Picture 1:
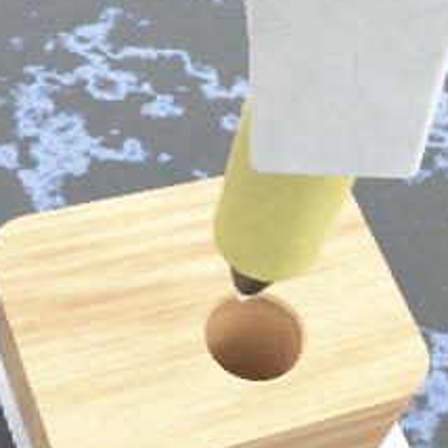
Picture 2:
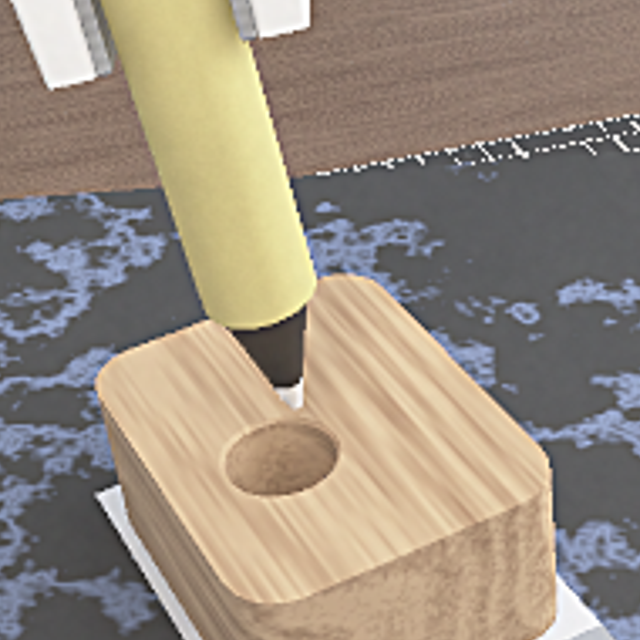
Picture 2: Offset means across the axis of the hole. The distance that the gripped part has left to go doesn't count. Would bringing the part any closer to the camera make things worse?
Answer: No
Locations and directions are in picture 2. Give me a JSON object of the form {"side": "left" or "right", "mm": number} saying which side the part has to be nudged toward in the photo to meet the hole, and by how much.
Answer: {"side": "left", "mm": 4.0}
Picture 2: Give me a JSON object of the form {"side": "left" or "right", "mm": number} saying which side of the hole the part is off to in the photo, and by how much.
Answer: {"side": "right", "mm": 4.0}
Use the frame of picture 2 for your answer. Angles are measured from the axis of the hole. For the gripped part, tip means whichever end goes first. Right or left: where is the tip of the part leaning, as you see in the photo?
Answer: right
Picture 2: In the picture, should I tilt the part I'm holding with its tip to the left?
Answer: Yes
